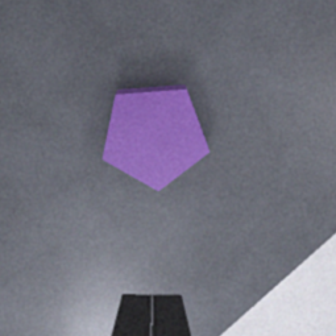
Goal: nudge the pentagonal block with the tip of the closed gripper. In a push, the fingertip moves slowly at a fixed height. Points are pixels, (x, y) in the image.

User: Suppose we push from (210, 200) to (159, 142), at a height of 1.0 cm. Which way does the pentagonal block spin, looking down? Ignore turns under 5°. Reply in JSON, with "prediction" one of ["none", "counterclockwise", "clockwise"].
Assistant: {"prediction": "none"}
